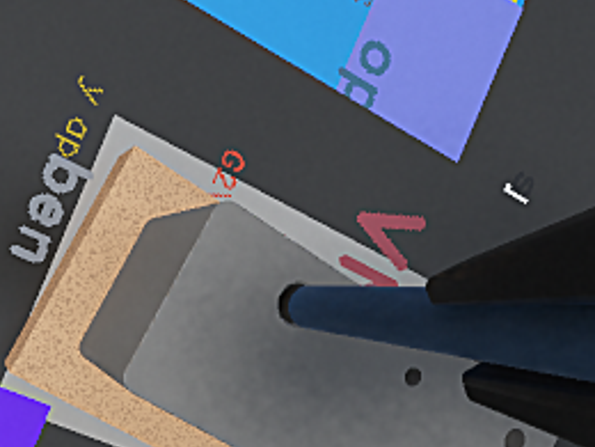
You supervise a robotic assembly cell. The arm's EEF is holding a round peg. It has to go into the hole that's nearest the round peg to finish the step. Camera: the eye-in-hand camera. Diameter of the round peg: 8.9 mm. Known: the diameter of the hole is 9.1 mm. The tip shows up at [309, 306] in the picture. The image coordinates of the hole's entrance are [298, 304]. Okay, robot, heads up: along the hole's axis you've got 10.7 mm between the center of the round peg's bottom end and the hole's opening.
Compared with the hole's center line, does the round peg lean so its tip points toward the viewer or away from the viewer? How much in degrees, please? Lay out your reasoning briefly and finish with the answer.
Tip at [309, 306]
50 mm back along its center line: [484, 324]
If it were straight, that would be at [532, 334]
The difference has a component of 45.2 px toward the viewer
At about 6.63 px/mm, that's 45.2 / 6.63 = 6.8 mm
Its rear end leans asin(6.8 / 50) = 8° that way, so its tip points away from the viewer
=> 8 degrees away
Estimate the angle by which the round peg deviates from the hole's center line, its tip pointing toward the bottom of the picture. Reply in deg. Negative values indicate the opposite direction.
1
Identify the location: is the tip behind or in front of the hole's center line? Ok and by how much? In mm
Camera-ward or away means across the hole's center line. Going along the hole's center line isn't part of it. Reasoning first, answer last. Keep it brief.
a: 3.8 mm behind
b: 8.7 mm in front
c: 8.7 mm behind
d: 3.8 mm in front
Tip at [309, 306], hole at [298, 304]
Gap along the axis ≈ 10.7 mm
Pushed straight in, it lands at [282, 303]
Its miss has a component of 15.7 px toward the viewer
Scale that way ≈ 4.1 px/mm
Offset = 15.7 / 4.1 = 3.8 mm
=> d
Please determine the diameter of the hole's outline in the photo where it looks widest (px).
42
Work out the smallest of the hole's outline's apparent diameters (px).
37
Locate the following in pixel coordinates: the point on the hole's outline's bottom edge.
[295, 324]
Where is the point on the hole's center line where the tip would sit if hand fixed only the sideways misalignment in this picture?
[326, 307]
